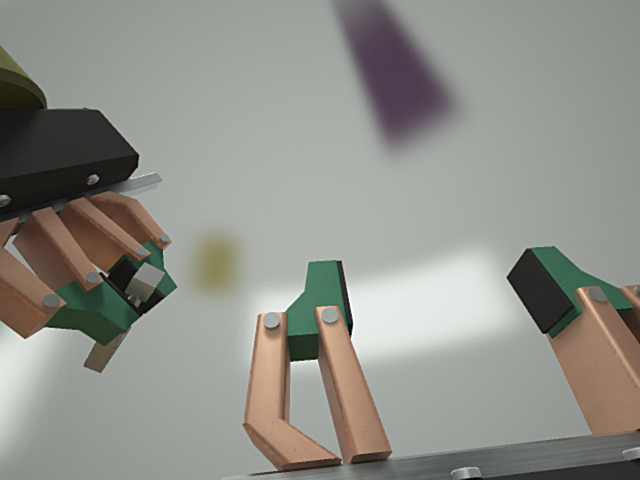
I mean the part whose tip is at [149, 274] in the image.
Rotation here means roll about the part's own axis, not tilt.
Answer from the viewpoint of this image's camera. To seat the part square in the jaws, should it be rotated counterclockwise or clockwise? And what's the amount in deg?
16° clockwise

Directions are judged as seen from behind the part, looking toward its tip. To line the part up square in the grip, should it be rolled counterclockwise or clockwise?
Counterclockwise

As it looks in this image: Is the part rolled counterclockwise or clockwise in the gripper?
Counterclockwise

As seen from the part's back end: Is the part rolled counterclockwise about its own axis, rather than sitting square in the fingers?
No
